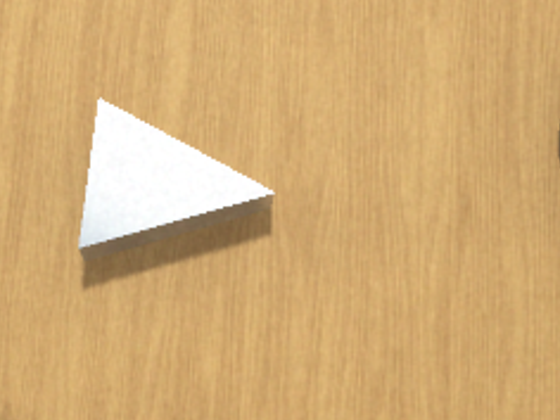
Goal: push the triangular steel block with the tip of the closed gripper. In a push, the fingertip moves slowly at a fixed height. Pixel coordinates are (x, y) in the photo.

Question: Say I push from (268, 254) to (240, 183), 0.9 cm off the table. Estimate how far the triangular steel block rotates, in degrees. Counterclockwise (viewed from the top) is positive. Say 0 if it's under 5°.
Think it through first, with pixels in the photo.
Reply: In the photo, it goes mostly up.
The center of mass is at (152, 187).
The push's line passes right of the center of mass.
Pushing up, right of the center of mass, turns it counterclockwise.
Answer: 26
